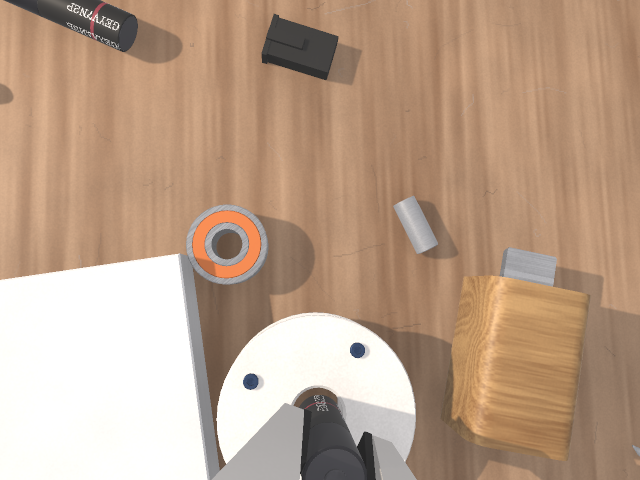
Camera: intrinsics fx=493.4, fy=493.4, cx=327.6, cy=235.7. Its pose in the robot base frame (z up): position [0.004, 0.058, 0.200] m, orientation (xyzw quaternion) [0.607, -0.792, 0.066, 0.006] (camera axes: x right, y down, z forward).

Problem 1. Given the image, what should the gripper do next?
It's lined up and straight, so slide it straight in.

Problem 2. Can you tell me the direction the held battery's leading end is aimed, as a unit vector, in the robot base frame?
[0.00, 0.00, -1.00]

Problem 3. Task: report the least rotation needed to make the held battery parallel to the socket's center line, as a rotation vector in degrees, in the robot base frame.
[0, 0, 0]

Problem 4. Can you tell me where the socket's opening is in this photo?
(317, 414)

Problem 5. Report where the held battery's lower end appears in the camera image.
(318, 417)

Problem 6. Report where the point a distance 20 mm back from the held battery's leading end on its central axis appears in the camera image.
(323, 437)

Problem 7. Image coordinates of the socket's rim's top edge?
(317, 388)

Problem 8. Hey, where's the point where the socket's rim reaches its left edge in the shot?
(292, 415)

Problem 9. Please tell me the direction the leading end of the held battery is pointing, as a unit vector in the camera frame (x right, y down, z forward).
[-0.09, 0.10, 0.99]

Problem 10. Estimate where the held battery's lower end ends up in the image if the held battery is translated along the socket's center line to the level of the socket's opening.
(317, 414)

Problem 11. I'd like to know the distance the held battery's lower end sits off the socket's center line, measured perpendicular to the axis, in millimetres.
0.0
